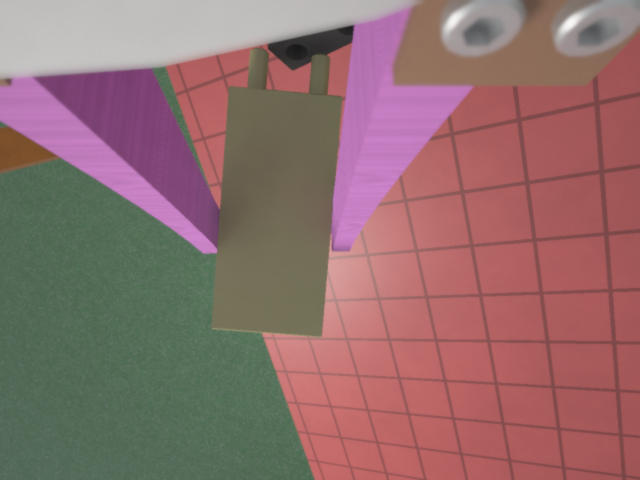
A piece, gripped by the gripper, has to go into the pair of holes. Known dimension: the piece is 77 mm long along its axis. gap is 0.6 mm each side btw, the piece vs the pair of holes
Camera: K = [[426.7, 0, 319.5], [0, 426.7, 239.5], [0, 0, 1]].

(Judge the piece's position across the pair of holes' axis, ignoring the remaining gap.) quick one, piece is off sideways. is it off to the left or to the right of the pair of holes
to the left
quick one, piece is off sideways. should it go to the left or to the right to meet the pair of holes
to the right
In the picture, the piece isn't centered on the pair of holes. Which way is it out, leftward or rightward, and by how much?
Leftward, 8.6 mm
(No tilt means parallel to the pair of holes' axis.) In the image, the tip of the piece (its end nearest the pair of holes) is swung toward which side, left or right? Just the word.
right
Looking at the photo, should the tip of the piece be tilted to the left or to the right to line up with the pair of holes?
To the left.
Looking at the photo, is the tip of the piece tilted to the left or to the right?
To the right.
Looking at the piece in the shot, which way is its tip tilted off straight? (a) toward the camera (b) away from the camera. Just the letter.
a
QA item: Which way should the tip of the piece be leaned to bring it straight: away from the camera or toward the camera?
The tip should be leaned 19° away from the camera.
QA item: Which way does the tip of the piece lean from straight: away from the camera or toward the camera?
The tip leans 19° toward the camera.
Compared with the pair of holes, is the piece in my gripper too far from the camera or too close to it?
It's too far from the camera.
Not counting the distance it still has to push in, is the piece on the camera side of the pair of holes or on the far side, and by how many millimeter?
On the far side, 3.3 mm.
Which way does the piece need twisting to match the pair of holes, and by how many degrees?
Counterclockwise, 35°
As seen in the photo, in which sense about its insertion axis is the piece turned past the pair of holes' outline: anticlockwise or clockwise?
clockwise
